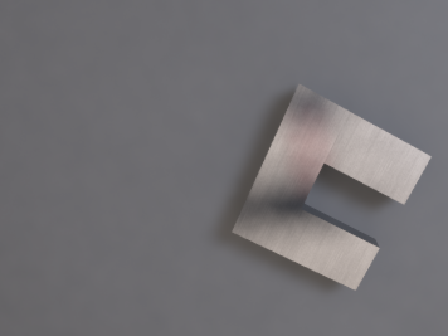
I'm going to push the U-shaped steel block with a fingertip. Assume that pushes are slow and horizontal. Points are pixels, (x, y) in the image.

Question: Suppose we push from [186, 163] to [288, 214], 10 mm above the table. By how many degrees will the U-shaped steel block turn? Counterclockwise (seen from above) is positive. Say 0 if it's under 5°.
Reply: 25
